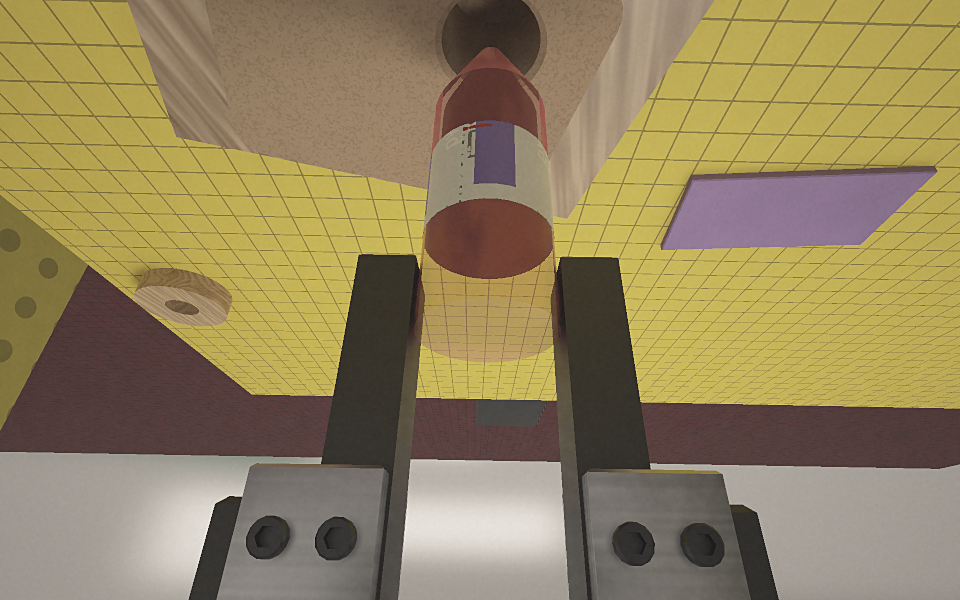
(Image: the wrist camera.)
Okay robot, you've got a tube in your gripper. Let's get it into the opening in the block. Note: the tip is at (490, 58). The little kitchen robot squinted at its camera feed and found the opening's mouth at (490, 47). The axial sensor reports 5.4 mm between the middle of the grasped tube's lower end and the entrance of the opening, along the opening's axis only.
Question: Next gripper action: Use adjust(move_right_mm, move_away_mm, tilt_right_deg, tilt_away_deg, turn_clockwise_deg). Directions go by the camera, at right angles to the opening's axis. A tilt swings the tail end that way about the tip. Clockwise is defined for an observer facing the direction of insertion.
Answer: adjust(0.0, 0.3, 0, 0, 0)
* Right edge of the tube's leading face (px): (503, 58)
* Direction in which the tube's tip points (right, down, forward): [0.02, -0.87, 0.49]
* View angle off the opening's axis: 31°
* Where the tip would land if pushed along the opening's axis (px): (490, 46)
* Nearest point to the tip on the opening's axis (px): (490, 60)
